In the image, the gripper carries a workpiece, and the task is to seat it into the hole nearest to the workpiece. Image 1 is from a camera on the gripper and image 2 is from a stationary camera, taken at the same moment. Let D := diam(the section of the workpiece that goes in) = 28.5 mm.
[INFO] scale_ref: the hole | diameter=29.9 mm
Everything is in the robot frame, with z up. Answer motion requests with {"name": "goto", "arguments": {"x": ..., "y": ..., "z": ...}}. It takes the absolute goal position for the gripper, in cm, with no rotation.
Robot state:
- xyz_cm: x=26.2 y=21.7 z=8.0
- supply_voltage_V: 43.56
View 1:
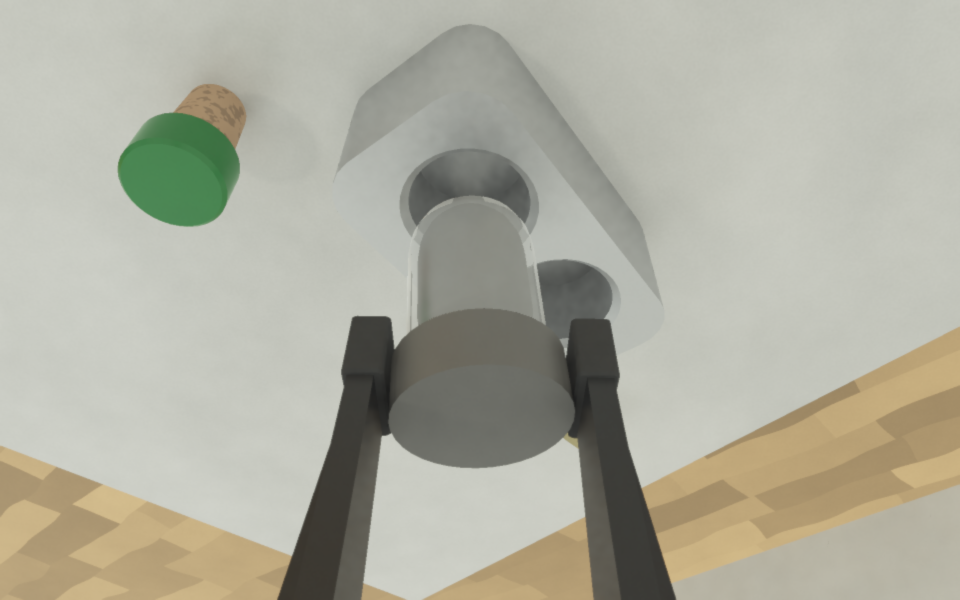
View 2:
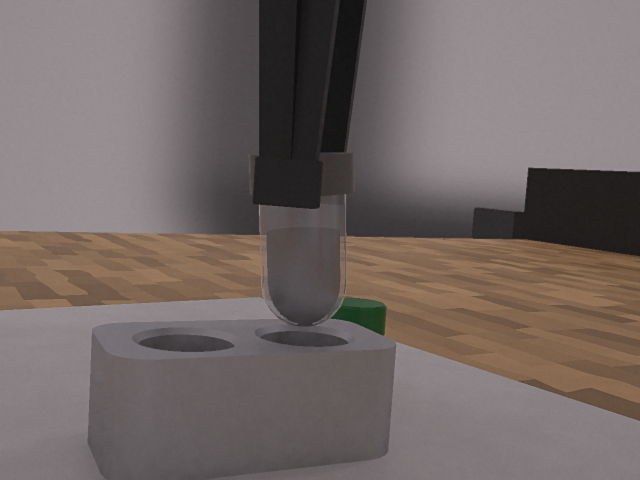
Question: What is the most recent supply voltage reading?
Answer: 43.56 V
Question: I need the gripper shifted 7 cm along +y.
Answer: {"name": "goto", "arguments": {"x": 26.2, "y": 28.7, "z": 8.0}}
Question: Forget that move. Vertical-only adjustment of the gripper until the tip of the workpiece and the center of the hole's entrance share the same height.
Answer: {"name": "goto", "arguments": {"x": 26.2, "y": 21.7, "z": 7.7}}
